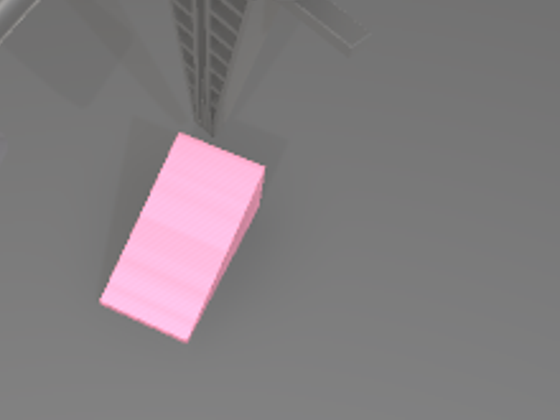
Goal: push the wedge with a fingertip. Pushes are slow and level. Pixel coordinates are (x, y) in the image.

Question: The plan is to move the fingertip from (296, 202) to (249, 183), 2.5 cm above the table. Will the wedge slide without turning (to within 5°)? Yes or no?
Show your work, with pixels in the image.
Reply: In the image, it goes mostly left.
The center of mass is at (193, 222). Projected to the push's height, it's at (194, 205).
The push's line passes above the center of mass.
Pushing left, above the center of mass, turns it counterclockwise.
Answer: No
